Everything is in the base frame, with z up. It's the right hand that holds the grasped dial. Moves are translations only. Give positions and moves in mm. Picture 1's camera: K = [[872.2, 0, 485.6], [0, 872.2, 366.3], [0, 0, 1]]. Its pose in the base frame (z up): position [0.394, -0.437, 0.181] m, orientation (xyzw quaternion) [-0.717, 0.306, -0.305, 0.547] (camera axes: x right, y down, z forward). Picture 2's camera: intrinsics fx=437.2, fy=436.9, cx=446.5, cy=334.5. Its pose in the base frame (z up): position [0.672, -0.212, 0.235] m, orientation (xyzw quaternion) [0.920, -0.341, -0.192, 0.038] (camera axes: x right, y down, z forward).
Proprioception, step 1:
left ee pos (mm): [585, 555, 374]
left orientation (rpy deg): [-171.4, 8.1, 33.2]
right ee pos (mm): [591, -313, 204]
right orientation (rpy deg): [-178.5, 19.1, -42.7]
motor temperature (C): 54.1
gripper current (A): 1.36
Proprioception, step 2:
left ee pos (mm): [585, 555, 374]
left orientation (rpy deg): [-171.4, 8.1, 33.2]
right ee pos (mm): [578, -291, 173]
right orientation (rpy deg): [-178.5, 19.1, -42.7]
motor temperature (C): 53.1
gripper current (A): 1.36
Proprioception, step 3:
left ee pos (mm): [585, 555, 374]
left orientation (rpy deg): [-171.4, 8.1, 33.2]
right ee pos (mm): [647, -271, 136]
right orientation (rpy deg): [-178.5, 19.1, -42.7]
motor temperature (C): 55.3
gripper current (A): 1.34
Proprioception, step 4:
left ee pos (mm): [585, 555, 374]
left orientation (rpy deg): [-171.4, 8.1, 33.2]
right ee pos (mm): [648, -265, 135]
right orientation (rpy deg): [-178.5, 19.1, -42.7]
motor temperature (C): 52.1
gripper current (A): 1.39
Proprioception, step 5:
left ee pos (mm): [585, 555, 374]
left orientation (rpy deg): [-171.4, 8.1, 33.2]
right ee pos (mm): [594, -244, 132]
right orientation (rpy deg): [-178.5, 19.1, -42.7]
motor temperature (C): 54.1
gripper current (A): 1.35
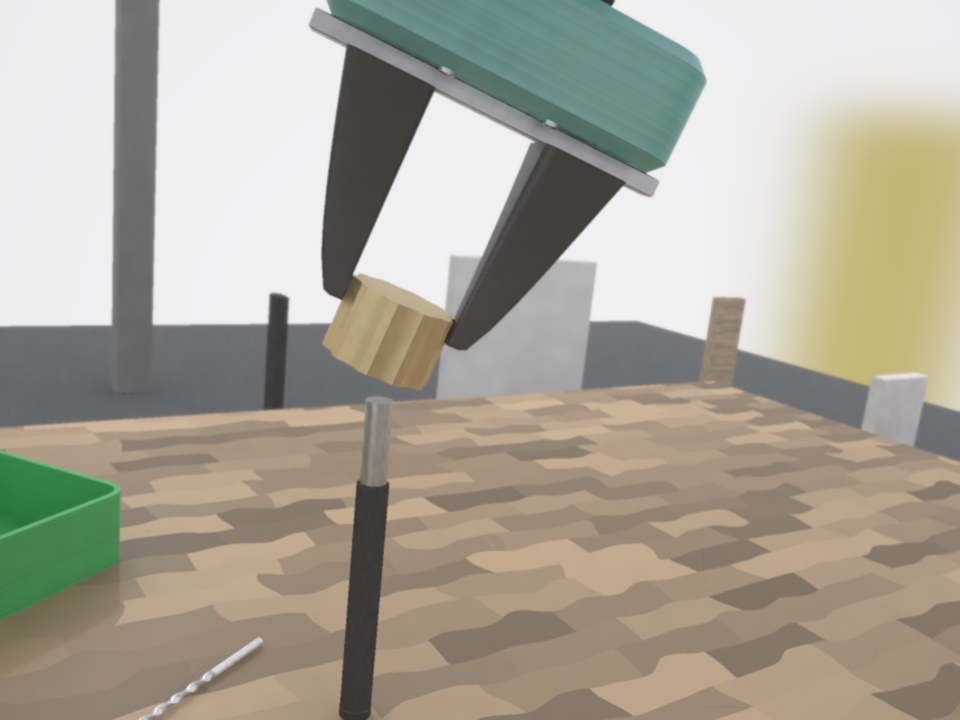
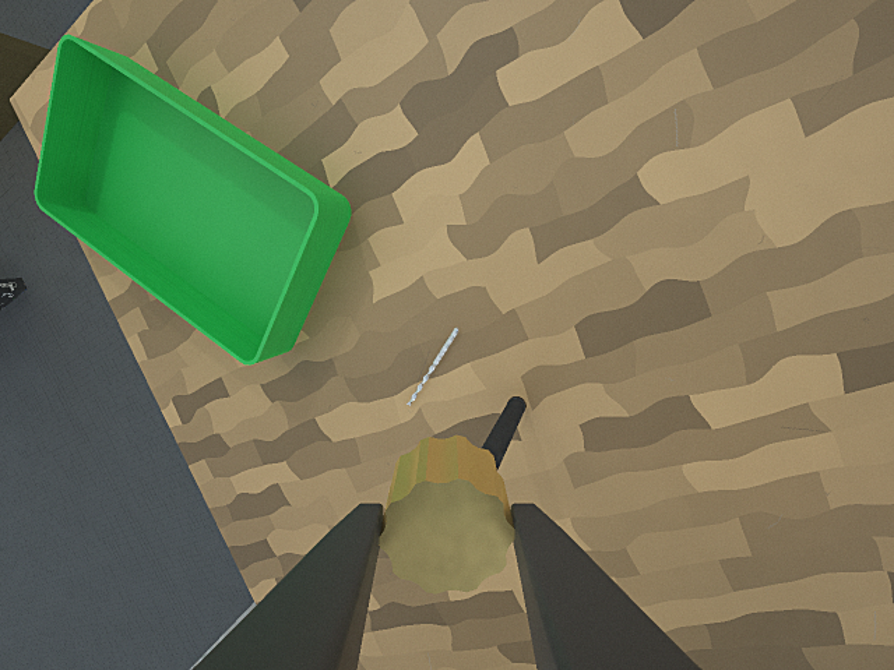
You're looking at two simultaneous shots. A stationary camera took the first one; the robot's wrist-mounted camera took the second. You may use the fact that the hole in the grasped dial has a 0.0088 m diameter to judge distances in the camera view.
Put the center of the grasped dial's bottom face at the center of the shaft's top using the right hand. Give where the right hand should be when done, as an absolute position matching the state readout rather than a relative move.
[585, -257, 124]
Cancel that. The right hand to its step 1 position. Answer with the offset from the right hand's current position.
[-3, -69, 72]
